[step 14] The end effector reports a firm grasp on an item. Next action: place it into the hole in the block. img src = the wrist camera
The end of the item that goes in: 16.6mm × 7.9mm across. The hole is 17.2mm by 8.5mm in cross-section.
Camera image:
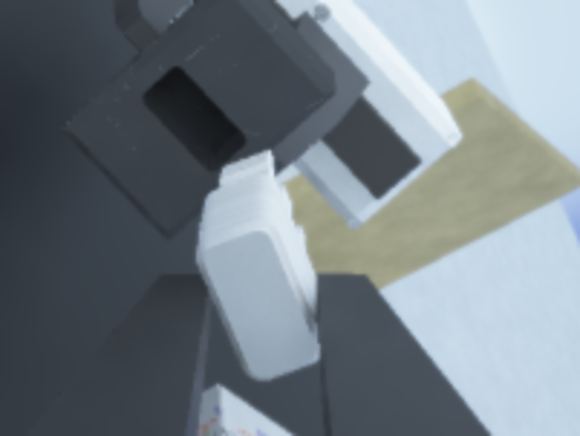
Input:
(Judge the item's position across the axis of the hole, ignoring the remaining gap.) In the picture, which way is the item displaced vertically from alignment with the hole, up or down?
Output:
Down
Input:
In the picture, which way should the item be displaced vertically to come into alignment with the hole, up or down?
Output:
Up
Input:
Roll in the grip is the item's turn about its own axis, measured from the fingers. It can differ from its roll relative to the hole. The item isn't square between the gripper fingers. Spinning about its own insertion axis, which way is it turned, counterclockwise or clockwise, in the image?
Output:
counterclockwise
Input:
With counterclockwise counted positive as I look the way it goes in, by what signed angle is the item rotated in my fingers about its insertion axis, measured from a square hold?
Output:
21.5°
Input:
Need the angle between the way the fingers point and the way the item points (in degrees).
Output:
0.0°
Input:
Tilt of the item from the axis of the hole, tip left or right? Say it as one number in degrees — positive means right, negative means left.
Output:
-1.3
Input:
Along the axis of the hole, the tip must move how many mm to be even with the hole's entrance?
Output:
Unclear when looking along the axis: about 0 to 11 mm. A look from the side would help.
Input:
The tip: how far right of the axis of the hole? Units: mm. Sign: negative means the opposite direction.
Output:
+11.3
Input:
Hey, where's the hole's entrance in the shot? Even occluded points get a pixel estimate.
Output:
(194, 119)
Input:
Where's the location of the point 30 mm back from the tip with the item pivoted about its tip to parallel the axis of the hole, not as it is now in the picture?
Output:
(255, 267)
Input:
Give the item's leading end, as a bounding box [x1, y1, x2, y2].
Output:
[222, 149, 304, 251]
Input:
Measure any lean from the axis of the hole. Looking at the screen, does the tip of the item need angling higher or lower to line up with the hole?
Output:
Lower
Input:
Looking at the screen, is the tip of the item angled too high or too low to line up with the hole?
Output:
Too high
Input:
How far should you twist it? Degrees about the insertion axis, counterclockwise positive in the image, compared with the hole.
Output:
+20.8
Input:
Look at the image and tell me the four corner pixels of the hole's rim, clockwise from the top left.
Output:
(138, 97), (177, 62), (250, 140), (211, 175)
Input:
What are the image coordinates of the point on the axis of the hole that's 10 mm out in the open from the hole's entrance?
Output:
(188, 134)
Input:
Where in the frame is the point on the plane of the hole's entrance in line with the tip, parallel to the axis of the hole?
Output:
(264, 190)
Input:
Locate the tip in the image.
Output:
(263, 201)
